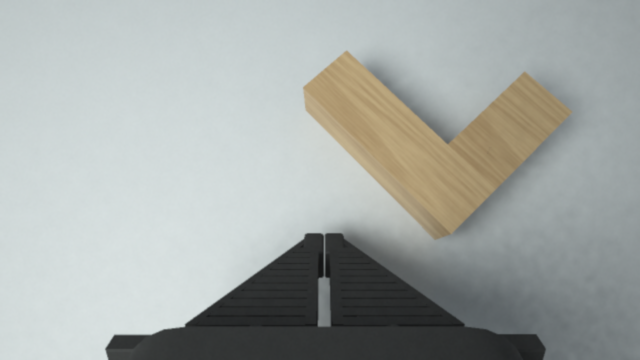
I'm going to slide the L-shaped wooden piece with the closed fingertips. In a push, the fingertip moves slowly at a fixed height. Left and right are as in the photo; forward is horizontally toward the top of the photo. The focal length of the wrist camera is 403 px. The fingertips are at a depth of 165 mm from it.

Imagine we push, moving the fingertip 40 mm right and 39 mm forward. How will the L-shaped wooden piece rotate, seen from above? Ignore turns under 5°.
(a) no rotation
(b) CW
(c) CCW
a

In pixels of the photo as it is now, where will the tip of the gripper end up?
(415, 153)

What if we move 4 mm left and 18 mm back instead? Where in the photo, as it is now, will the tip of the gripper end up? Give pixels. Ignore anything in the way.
(314, 290)
